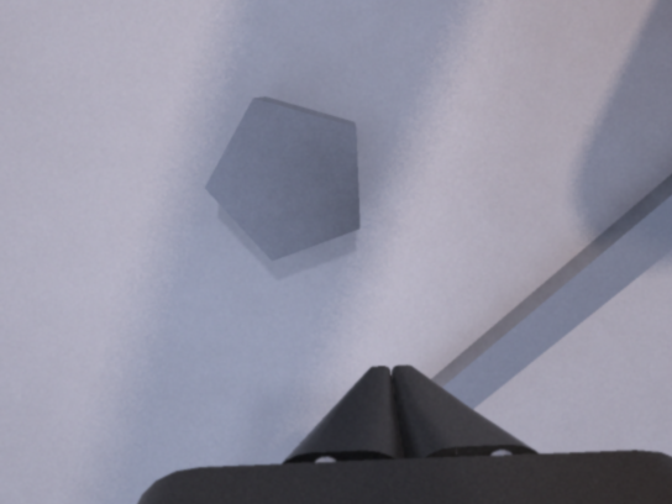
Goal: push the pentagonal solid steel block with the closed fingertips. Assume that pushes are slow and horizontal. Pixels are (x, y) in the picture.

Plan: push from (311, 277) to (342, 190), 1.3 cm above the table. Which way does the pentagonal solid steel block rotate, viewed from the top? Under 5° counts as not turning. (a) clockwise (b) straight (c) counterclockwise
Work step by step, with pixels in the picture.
In the picture, it goes mostly up.
The center of mass is at (293, 176).
The push's line passes right of the center of mass.
Pushing up, right of the center of mass, turns it counterclockwise.
Answer: c
